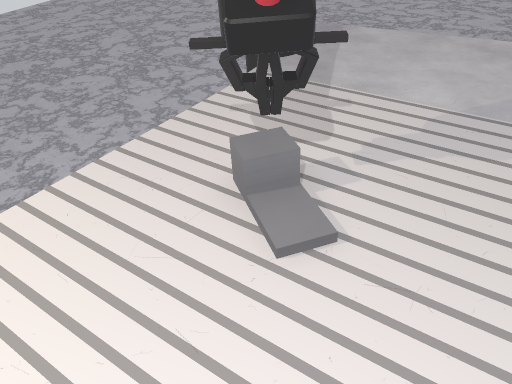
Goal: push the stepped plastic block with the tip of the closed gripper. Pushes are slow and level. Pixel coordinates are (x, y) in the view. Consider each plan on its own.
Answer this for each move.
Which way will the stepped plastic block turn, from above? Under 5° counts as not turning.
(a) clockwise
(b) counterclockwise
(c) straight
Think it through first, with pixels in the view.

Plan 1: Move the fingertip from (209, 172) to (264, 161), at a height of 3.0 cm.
Center of mass: (271, 178)
Looking along the push, its line passes 0.6 cm left of the center of mass.
Pushing on the left turns it clockwise.
Answer: a

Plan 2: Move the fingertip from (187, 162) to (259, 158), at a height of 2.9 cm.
Center of mass: (271, 178)
Looking along the push, its line passes 1.1 cm left of the center of mass.
Pushing on the left turns it clockwise.
Answer: a

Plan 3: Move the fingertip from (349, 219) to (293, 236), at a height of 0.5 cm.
Center of mass: (271, 178)
Looking along the push, its line passes 6.0 cm left of the center of mass.
Pushing on the left turns it clockwise.
Answer: a

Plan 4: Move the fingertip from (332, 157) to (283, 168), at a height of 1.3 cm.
Center of mass: (271, 178)
Looking along the push, its line passes 1.5 cm right of the center of mass.
Pushing on the right turns it counterclockwise.
Answer: b

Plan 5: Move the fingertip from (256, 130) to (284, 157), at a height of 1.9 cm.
Center of mass: (271, 178)
Looking along the push, its line passes 2.3 cm left of the center of mass.
Pushing on the left turns it clockwise.
Answer: a
